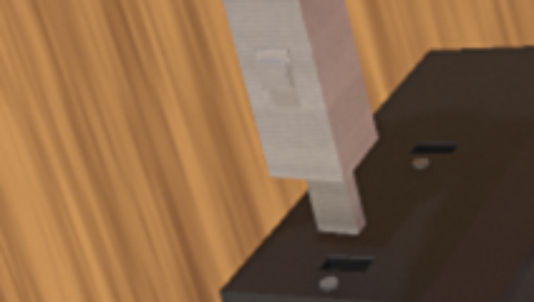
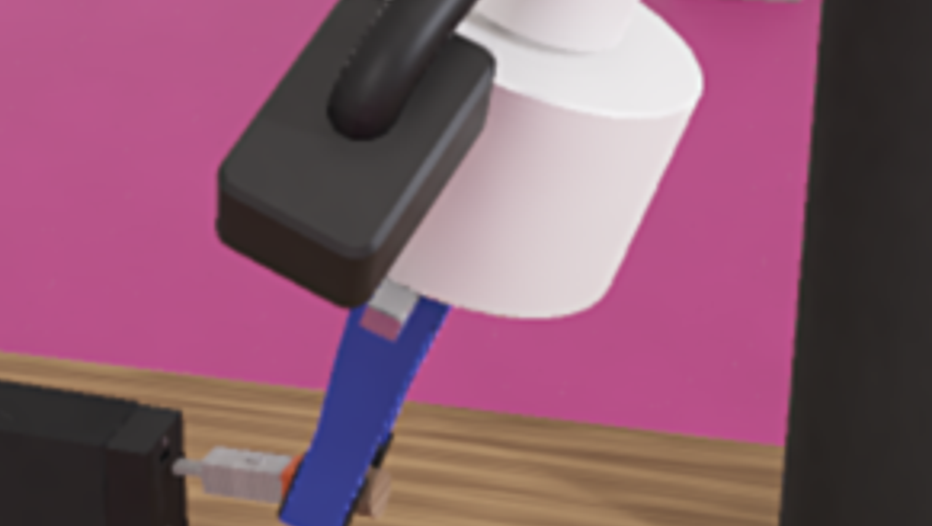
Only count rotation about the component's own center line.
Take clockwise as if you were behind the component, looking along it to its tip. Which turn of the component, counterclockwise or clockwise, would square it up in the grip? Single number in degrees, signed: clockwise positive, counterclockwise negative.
0
